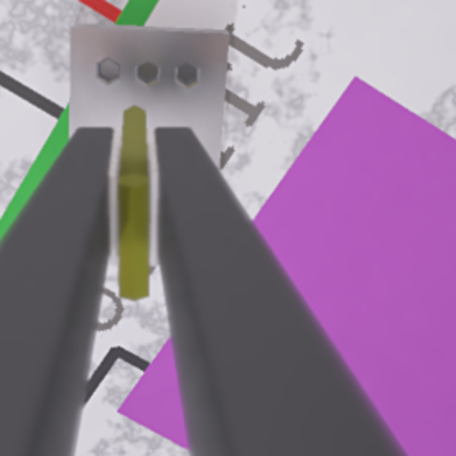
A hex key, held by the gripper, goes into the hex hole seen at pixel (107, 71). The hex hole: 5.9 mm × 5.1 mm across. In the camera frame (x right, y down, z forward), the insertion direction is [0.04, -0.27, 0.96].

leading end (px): (134, 116)
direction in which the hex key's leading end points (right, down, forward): [0.00, -0.31, 0.95]
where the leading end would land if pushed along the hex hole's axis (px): (139, 91)
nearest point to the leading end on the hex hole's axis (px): (97, 93)

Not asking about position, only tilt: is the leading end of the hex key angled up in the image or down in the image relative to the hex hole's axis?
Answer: up

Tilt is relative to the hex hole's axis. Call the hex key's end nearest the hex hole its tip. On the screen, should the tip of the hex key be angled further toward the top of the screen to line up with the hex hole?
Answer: No

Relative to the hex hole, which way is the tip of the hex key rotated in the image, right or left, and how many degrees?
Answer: Left, 2.2 degrees

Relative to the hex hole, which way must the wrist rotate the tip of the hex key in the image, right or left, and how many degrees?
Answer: Right, 2.2 degrees

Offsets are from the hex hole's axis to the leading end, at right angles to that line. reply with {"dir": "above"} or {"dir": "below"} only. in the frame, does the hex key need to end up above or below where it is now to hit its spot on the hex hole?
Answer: {"dir": "above"}
